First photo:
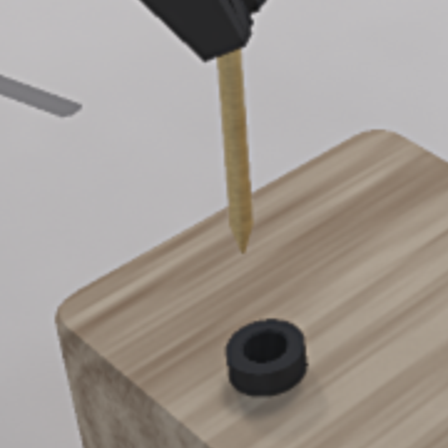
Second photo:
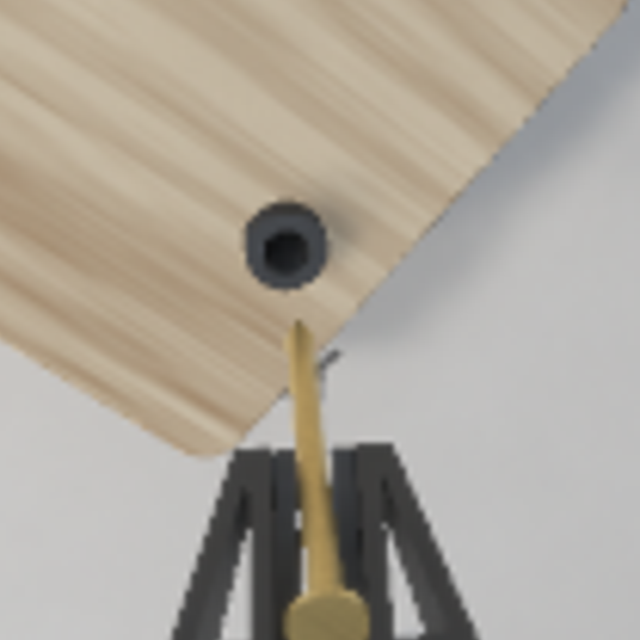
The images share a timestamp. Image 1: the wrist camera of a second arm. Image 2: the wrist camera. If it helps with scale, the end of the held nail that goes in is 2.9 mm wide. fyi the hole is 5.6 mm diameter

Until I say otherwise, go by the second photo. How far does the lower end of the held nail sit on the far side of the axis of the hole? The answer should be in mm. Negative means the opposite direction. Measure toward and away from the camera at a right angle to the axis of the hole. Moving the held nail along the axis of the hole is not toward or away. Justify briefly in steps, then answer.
The second photo: tip at [298, 321], hole at [287, 252]
The first photo: tip at [243, 252], hole at [265, 345]
Let g be the gap along the axis, d the offset away from the second photo's camera, and s the offset to the right in the second photo
s ≈ -0.2 mm
In the second photo it looks 7.5 mm out along the axis: 0.42 g + 0.91 d = 7.5
In the first photo it looks 11.4 mm out along the axis: 0.74 g + 0.1 d - 0.67 s = 11.4
Solving: g = 15.0 mm, d = 1.3 mm
=> +1.3

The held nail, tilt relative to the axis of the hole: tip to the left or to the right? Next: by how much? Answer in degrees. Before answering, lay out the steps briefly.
Tip at [298, 321]
50 mm back along its center line: [325, 598]
If it were straight, that would be at [353, 614]
The difference has a component of 23.8 px to the left
At about 12.88 px/mm, that's 23.8 / 12.88 = 1.8 mm
Its back end leans asin(1.8 / 50) = 2° that way, so its tip points to the right
=> 2° right

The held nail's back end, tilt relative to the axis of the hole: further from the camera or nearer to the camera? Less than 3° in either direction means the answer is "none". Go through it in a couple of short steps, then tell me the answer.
Tip at [298, 321]
50 mm back along its center line: [325, 598]
If it were straight, that would be at [353, 614]
The difference has a component of 20.4 px nearer to the camera
At about 9.93 px/mm, that's 20.4 / 9.93 = 2.1 mm
Its back end leans asin(2.1 / 50) = 2° that way, so its tip points further from the camera
=> none
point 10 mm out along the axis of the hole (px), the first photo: [257, 285]
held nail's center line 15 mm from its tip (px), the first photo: [236, 149]
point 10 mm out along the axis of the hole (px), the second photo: [294, 290]
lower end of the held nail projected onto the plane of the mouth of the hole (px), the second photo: [287, 262]
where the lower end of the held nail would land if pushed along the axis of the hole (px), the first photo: [255, 345]
